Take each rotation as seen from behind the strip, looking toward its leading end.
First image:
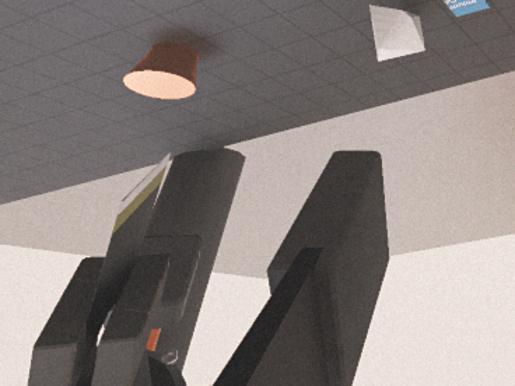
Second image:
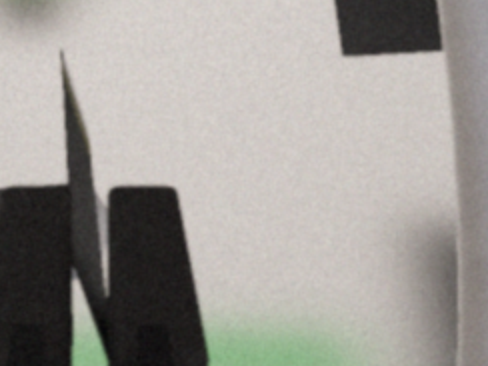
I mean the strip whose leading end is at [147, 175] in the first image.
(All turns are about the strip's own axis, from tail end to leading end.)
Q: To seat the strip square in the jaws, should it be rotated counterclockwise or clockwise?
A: Clockwise
